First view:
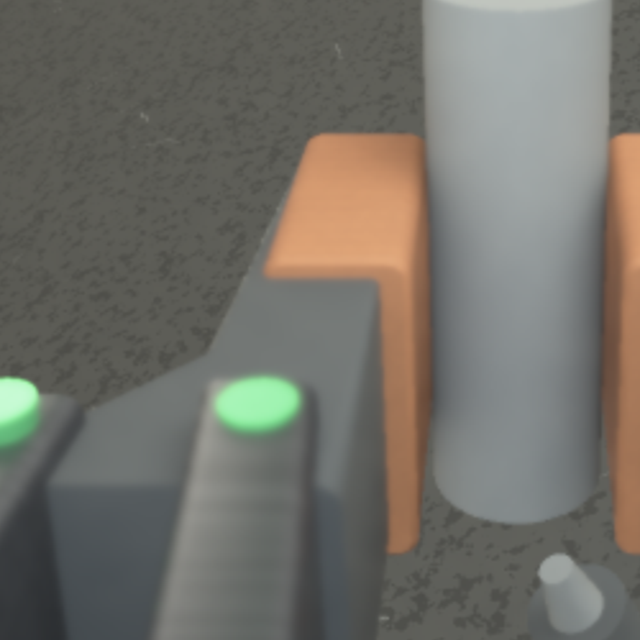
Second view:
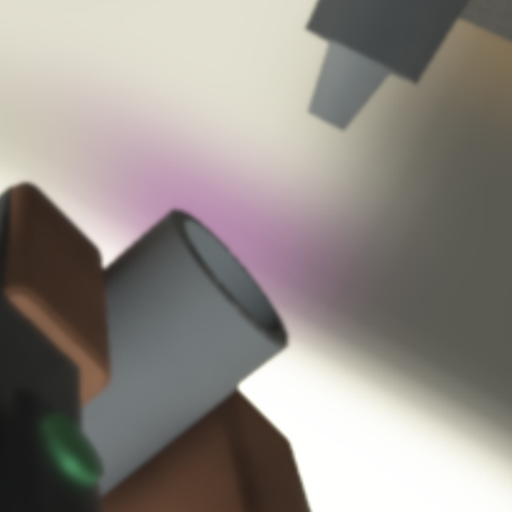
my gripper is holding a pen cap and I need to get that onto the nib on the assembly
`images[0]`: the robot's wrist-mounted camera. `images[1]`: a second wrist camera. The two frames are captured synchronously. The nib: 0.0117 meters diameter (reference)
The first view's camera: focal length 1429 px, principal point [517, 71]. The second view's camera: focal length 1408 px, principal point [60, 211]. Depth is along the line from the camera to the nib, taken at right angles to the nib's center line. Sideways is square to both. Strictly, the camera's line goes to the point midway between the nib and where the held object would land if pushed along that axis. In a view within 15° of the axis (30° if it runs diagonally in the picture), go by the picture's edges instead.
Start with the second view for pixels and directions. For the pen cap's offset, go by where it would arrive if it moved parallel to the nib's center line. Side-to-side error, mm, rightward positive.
-0.8 mm
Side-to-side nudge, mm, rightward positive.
0.8 mm
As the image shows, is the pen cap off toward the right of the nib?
No
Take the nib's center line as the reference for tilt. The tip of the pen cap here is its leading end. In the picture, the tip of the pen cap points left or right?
right
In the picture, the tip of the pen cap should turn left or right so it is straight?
left
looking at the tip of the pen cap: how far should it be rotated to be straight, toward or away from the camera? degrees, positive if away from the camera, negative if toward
+3°
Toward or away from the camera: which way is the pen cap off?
Toward the camera
